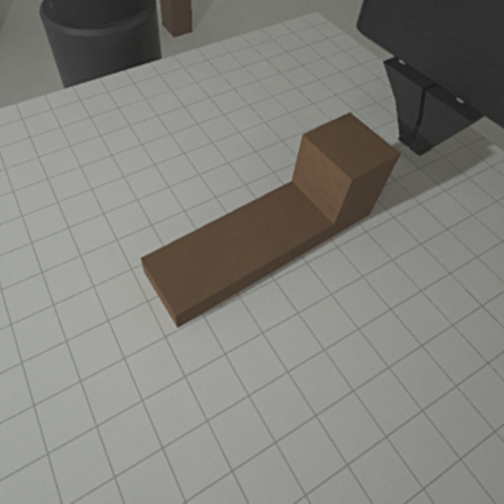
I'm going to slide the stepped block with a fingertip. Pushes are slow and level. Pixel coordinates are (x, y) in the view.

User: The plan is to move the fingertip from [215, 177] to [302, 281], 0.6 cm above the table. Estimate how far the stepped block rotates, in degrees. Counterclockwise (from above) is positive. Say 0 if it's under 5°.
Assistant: 55
